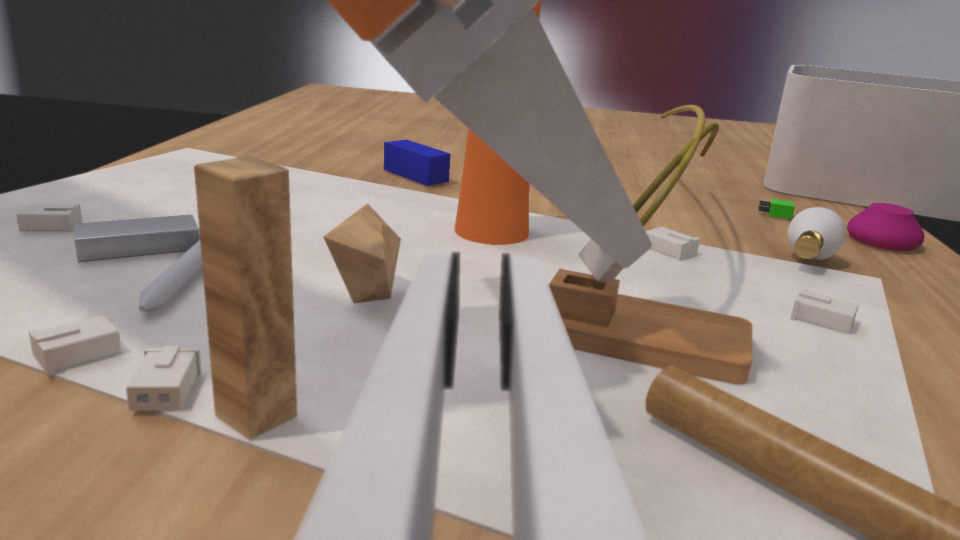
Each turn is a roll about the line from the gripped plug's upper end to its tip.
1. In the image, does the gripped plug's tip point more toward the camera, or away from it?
Away

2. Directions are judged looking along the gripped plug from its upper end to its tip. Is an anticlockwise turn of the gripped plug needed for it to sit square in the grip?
No

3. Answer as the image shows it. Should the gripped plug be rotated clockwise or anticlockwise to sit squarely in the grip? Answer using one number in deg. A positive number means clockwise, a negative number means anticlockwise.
20

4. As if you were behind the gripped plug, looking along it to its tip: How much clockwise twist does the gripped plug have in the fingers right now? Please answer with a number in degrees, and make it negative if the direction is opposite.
-20

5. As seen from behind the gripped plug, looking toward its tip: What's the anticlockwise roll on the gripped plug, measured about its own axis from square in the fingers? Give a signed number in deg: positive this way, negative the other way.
20
